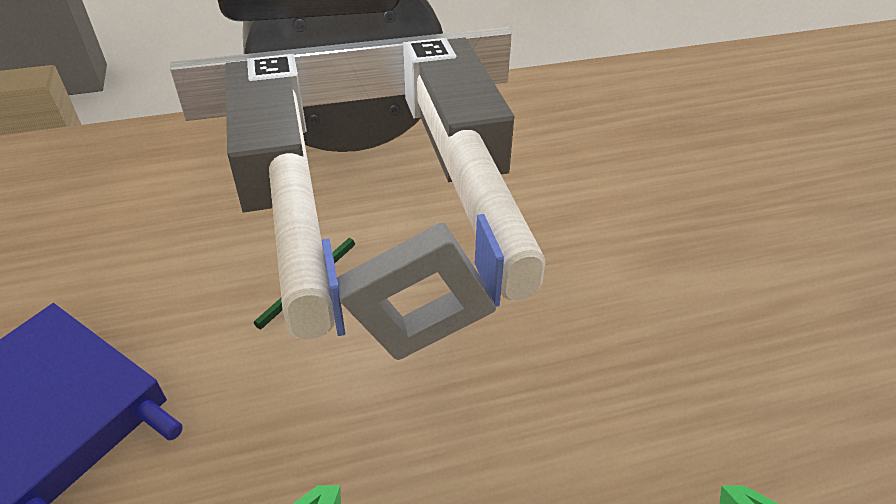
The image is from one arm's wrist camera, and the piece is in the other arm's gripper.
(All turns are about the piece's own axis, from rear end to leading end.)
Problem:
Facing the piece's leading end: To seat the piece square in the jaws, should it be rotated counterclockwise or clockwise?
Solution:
Clockwise

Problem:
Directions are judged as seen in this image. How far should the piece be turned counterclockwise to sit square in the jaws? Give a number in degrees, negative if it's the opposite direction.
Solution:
-25.3
